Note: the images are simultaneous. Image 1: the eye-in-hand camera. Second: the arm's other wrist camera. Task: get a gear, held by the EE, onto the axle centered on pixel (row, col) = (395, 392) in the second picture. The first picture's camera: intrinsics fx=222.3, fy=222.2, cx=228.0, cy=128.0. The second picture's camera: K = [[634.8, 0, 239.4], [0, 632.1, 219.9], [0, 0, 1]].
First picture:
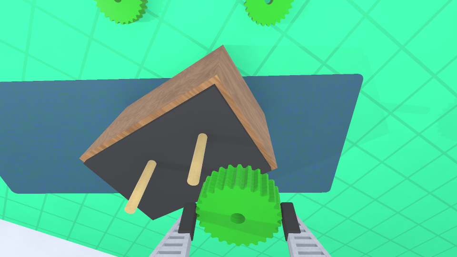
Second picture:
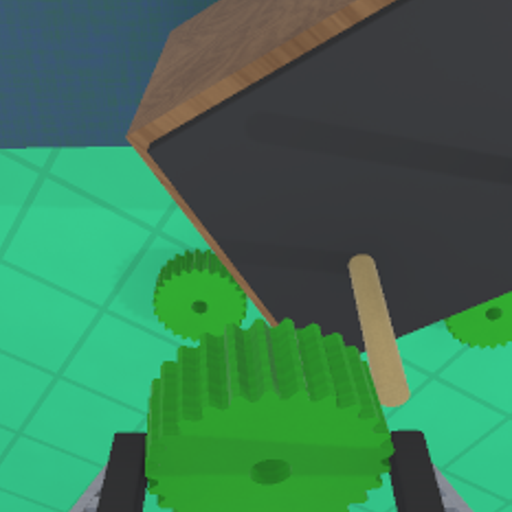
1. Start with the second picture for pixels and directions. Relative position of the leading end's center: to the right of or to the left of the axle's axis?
Left
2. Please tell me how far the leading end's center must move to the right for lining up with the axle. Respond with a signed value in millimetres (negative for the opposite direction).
+28.3
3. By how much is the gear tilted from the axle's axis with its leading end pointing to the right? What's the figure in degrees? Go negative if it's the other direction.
-5
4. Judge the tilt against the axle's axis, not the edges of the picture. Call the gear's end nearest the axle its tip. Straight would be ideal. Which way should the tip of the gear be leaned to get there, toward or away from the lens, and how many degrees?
Away from the lens, 5°
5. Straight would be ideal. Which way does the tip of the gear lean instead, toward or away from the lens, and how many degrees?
Toward the lens, 5°
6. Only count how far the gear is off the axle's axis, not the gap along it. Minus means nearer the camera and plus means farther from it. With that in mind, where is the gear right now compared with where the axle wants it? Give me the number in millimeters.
-9.6 mm
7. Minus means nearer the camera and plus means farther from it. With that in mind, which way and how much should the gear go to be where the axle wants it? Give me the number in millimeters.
+9.6 mm
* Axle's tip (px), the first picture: [193, 181]
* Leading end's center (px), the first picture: [240, 195]
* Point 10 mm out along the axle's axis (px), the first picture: [190, 193]
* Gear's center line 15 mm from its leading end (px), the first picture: [237, 215]
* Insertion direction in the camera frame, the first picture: [0.02, -0.53, 0.85]
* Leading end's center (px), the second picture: [261, 398]
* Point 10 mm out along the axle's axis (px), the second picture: [401, 431]
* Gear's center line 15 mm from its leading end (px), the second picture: [269, 461]
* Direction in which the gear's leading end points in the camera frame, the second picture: [-0.08, -0.58, 0.81]
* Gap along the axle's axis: 6.2 mm
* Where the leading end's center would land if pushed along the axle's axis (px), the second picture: [261, 377]
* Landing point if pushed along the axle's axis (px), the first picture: [239, 187]
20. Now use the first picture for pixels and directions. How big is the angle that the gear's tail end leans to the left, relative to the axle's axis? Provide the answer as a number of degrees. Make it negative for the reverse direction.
+6
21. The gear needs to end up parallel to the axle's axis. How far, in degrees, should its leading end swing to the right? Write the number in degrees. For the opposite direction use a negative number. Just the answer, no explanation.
-6
